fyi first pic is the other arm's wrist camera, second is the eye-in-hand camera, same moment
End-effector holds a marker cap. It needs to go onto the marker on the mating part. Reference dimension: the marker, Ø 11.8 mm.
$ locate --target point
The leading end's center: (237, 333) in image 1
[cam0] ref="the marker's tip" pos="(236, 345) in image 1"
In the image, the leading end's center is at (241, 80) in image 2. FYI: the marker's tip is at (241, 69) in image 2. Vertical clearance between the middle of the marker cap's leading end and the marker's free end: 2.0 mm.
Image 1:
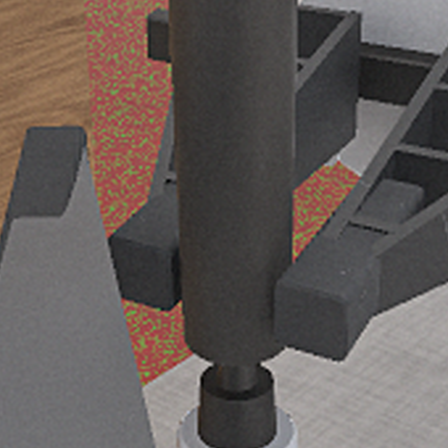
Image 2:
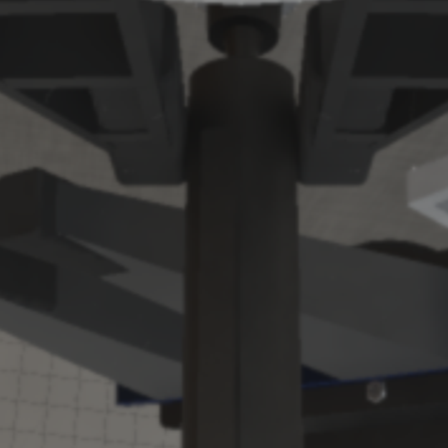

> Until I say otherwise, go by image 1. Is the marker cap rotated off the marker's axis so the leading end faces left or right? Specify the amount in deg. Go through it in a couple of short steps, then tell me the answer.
Leading end at (237, 333)
30 mm back along its center line: (234, 144)
If it were straight, that would be at (236, 134)
The difference has a component of 1.9 px left
At about 7.82 px/mm, that's 1.9 / 7.82 = 0.2 mm
Its rear end leans asin(0.2 / 30) = 0° that way
Answer: 0°
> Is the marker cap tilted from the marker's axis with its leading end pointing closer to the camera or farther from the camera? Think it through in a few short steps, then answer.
If it were straight, the marker cap would be seen about 59° from end-on
It's seen about 53° from end-on
Its rear end leans 59 - 53 = 6° closer to the camera, so its leading end points farther from the camera
Answer: farther
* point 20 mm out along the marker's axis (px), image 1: (236, 218)
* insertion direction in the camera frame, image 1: [0.01, 0.91, 0.42]
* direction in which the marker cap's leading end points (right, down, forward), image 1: [0.02, 0.86, 0.51]
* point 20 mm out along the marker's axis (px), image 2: (235, 193)
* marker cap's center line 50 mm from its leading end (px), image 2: (241, 434)
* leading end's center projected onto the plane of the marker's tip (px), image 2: (242, 69)
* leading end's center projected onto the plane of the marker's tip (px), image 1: (237, 345)
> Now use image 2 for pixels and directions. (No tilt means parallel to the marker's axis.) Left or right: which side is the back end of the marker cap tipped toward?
Right
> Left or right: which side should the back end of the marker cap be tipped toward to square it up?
Left
